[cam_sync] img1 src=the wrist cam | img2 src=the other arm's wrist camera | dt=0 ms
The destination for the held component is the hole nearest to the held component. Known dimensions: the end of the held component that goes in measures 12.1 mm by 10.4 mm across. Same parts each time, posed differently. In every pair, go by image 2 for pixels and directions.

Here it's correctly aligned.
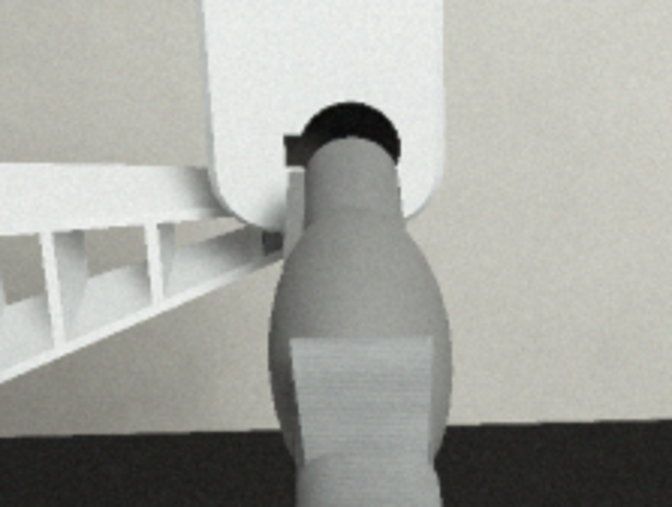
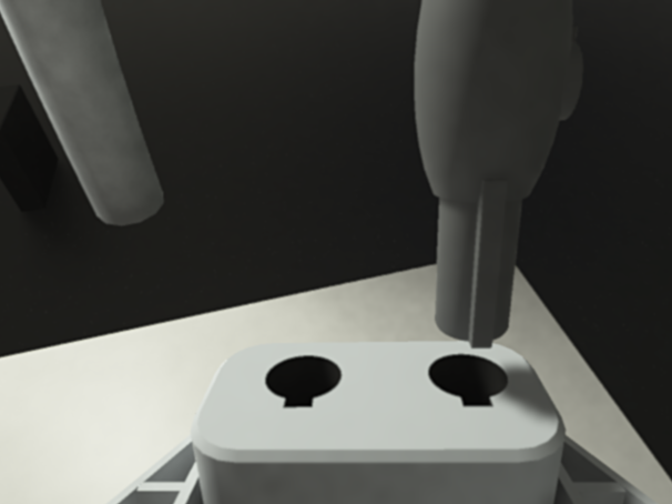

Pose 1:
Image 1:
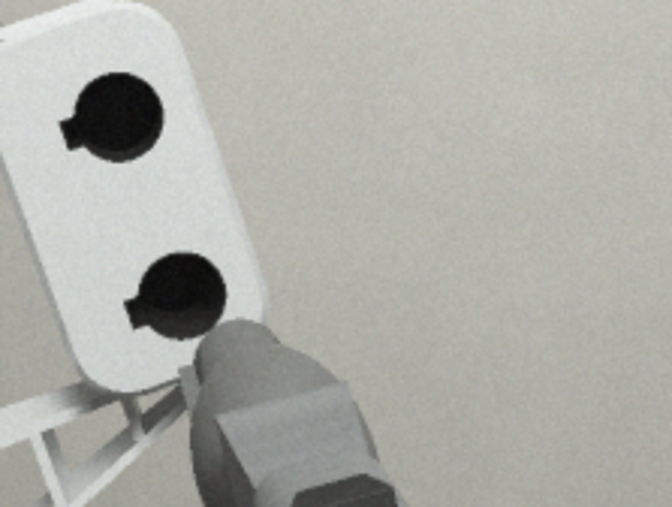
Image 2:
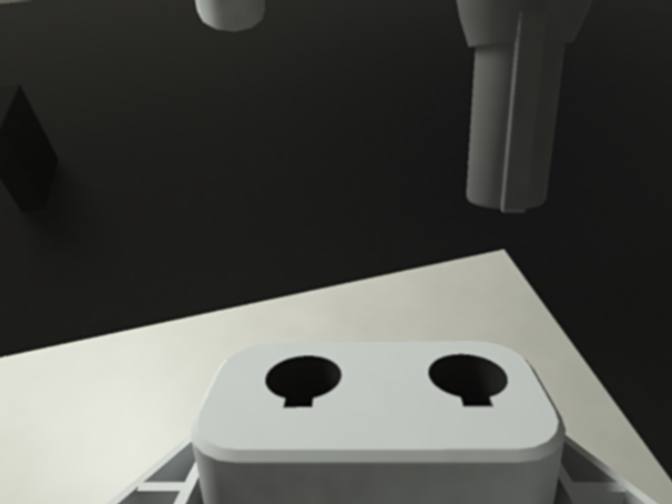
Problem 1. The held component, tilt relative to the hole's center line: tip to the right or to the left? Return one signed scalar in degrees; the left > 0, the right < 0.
0.0

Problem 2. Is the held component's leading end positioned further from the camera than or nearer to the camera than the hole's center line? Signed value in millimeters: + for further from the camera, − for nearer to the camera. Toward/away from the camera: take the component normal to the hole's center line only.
4

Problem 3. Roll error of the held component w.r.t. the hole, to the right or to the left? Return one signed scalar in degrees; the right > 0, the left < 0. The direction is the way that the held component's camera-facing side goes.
-6.0

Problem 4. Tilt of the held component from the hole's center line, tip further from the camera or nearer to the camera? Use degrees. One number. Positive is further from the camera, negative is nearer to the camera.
0.0

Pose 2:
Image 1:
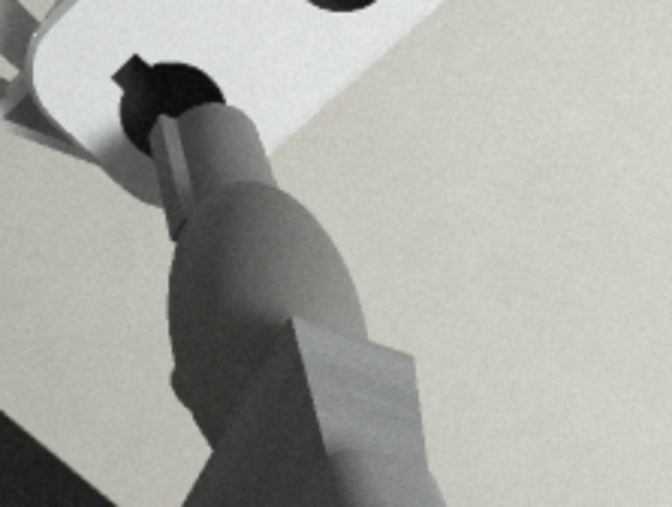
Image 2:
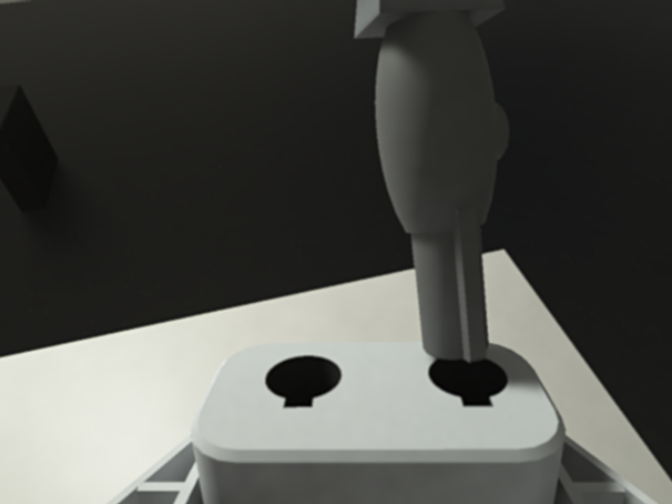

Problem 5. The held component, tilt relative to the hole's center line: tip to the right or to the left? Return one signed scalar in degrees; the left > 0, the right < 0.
-8.0

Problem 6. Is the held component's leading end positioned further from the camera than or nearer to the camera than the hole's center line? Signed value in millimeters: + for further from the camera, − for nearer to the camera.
5

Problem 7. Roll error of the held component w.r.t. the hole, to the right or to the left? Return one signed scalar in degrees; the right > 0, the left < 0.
19.3

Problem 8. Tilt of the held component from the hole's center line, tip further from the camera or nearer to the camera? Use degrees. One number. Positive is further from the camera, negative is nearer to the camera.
-9.7

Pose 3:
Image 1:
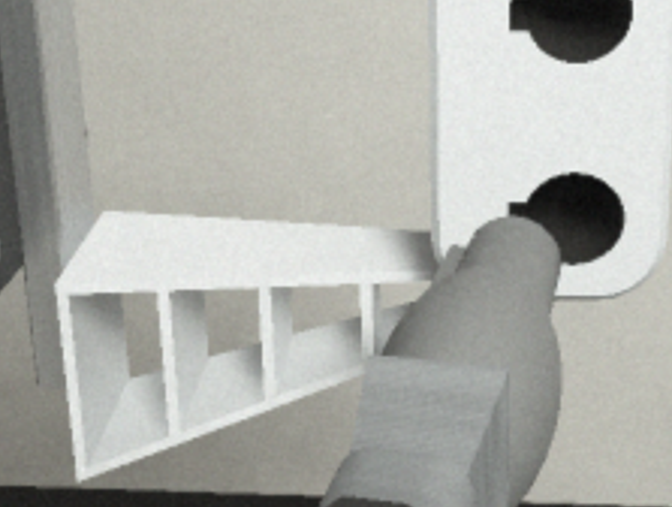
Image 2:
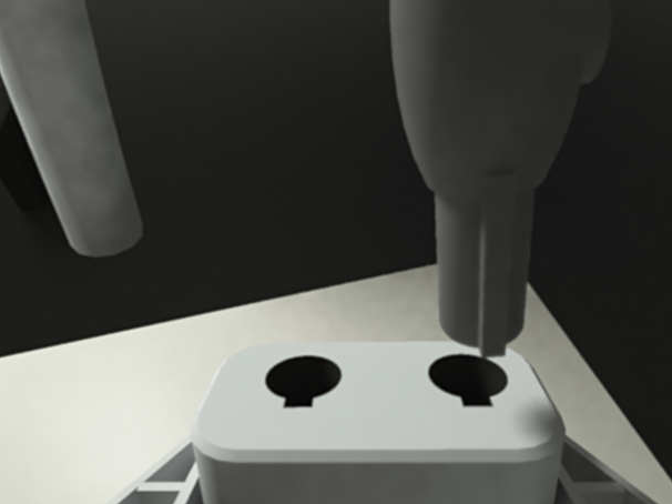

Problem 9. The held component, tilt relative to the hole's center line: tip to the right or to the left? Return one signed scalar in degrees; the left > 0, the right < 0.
-2.6

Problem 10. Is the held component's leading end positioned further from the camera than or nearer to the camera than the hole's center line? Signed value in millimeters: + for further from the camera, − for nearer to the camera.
-7

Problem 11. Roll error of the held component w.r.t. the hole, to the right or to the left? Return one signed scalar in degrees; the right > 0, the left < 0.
0.0

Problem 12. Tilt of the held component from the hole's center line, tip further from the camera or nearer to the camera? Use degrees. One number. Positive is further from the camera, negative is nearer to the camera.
9.7
